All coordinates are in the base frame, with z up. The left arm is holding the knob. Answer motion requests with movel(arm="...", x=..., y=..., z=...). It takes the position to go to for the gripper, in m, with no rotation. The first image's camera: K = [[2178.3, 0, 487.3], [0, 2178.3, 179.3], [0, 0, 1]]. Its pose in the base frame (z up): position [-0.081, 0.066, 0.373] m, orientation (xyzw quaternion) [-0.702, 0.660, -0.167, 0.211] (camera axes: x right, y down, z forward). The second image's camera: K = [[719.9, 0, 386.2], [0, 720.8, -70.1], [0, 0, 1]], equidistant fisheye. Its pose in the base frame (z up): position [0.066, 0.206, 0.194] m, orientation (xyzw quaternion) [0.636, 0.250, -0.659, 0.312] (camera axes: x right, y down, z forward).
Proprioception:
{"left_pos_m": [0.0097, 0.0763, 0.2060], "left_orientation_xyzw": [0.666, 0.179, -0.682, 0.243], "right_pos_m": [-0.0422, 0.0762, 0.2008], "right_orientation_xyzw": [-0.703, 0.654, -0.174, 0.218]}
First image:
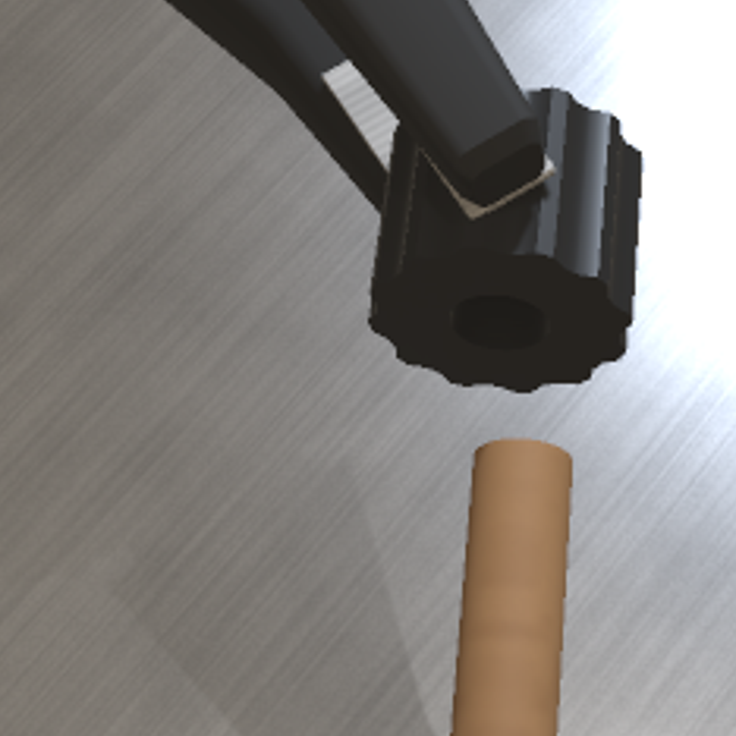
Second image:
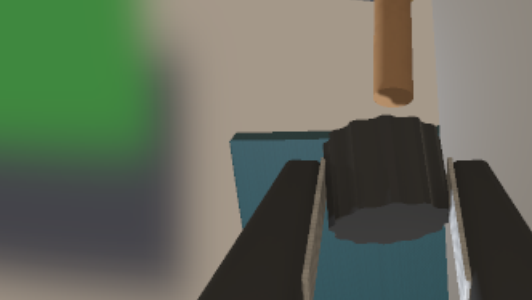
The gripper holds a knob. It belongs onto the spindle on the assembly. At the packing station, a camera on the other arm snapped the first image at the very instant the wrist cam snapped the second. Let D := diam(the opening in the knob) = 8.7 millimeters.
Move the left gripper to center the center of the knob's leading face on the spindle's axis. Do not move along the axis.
movel(arm="left", x=0.0097, y=0.0735, z=0.2039)
